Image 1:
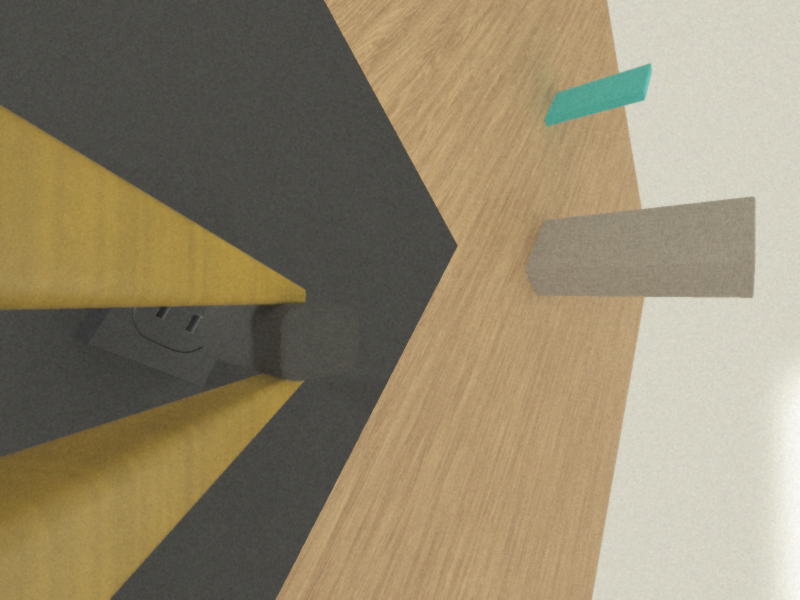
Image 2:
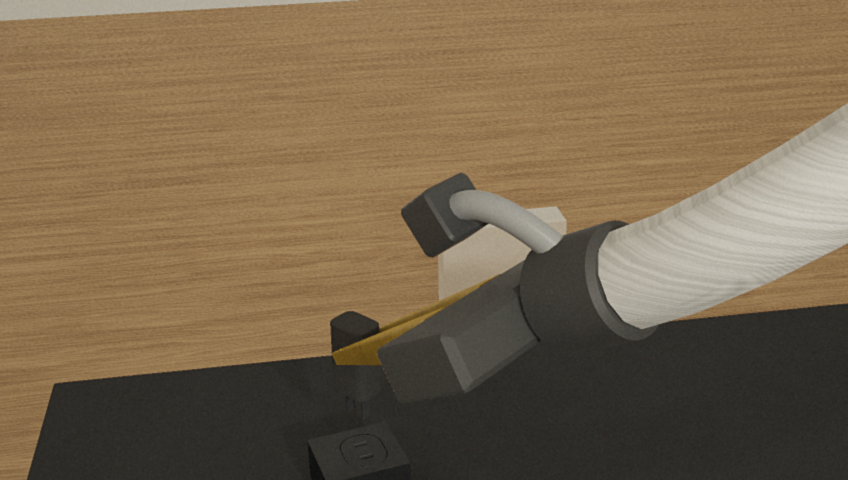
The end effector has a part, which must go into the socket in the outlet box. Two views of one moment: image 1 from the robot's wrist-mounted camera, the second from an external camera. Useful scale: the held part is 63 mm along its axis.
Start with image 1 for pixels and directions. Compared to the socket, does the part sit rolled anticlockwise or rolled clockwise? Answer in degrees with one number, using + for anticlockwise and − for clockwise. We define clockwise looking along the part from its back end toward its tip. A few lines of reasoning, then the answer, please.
Across its tip, its midline runs from (218, 333) to (218, 317)
Matched to the socket, that would run from (214, 333) to (222, 317)
So it's rolled about 28° anticlockwise
=> 28
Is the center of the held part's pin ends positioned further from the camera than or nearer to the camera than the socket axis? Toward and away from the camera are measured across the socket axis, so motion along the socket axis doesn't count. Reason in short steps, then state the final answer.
Image 1: tip at (218, 325), socket at (179, 316)
Image 2: tip at (358, 413), socket at (363, 450)
Let g be the gap along the axis, d the offset away from image 1's camera, and s the offset downward in image 1
s ≈ 1.8 mm
In image 1 it looks 13.5 mm out along the axis: 0.36 g + 0.93 d - 0.01 s = 13.5
In image 2 it looks 21.8 mm out along the axis: 0.8 g + 0.49 d + 0.35 s = 21.8
Solving: g = 23.0 mm, d = 5.6 mm
=> further
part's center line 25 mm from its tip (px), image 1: (252, 330)
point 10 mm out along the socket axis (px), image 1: (189, 317)
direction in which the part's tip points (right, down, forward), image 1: [-0.75, -0.03, 0.66]
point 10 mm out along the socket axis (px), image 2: (362, 436)
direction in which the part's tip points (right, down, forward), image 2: [0.01, 0.90, 0.43]
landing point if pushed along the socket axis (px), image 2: (360, 445)
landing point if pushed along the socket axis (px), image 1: (192, 322)
